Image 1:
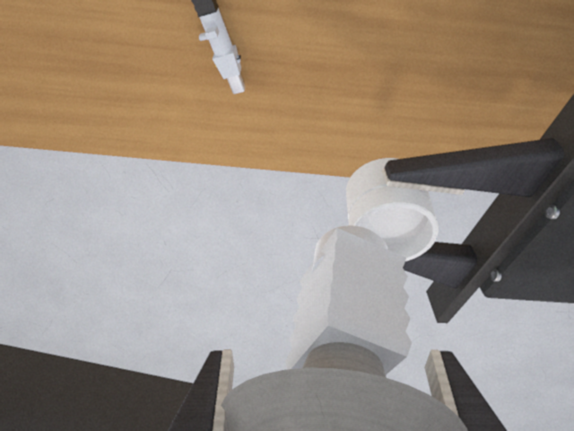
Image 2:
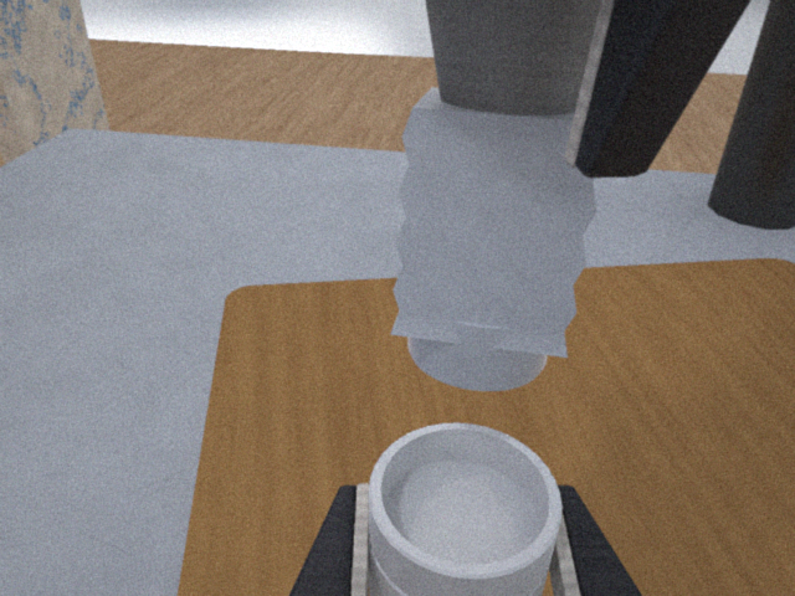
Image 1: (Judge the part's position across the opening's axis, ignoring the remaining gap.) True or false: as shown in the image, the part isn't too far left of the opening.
False
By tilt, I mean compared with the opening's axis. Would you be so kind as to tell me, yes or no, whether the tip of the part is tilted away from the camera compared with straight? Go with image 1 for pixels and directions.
Yes
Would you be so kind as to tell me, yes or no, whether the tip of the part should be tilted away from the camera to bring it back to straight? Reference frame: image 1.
No
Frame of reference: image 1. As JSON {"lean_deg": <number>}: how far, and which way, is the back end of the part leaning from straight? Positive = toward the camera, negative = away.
{"lean_deg": 5}
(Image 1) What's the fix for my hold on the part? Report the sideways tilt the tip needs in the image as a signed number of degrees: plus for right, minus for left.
-6°
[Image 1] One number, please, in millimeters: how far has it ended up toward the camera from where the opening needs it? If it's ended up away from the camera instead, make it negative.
+8.8 mm
